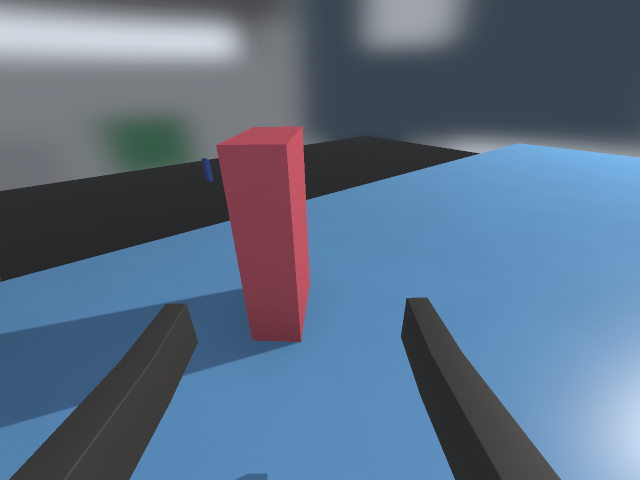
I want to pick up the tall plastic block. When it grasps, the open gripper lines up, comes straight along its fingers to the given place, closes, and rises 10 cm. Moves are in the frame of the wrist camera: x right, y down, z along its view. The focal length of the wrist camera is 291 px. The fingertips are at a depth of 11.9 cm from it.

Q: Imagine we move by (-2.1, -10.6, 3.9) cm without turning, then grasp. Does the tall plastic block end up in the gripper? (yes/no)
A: no

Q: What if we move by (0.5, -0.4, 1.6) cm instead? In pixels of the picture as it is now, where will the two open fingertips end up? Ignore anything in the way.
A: (217, 306) and (403, 301)

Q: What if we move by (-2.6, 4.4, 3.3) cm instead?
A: (170, 389) and (335, 385)
